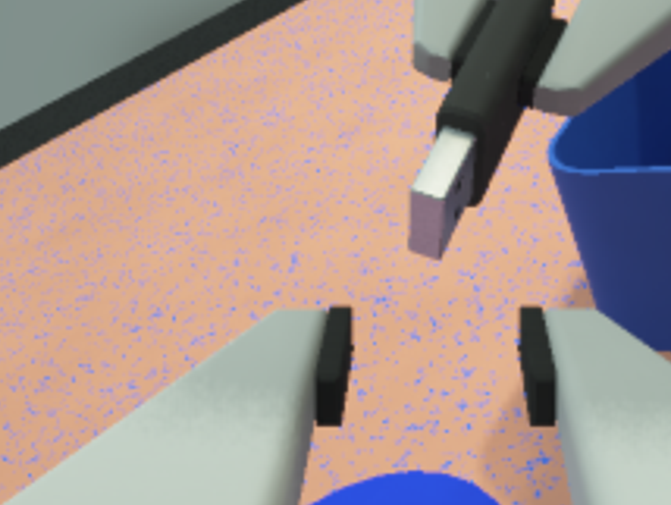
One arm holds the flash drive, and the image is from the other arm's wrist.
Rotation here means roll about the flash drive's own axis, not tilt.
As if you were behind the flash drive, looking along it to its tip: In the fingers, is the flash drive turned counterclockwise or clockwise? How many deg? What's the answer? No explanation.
0 degrees
